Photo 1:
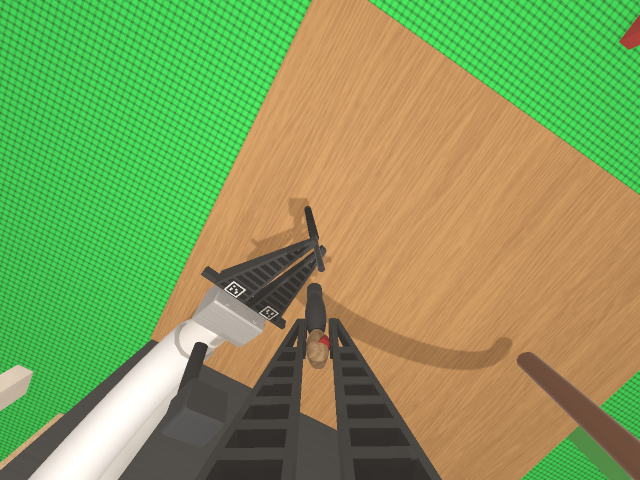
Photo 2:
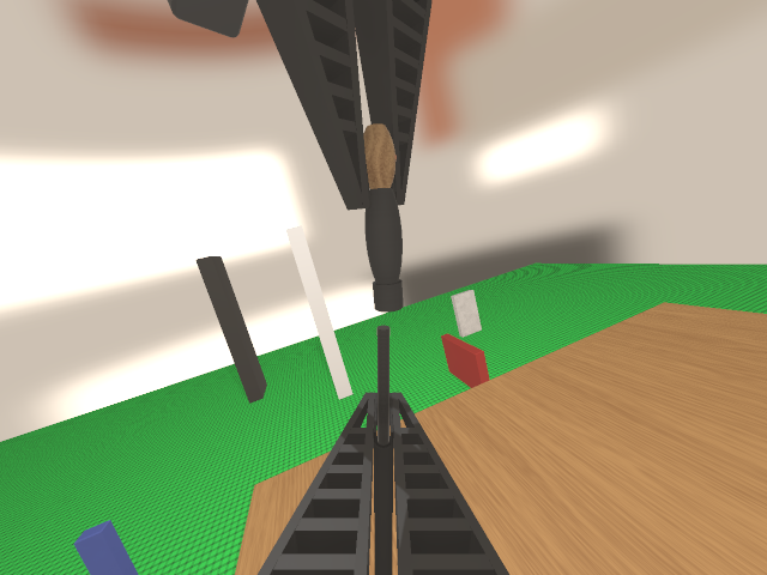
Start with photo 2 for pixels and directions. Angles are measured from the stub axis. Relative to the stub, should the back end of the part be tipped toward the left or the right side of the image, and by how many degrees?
Toward the right side, 4.3 degrees

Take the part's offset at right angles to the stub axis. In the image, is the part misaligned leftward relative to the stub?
No

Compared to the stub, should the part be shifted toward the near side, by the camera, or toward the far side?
Toward the far side, 11 mm.

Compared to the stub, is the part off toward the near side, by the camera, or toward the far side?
Toward the near side, 11 mm.

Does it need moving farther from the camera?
Yes.
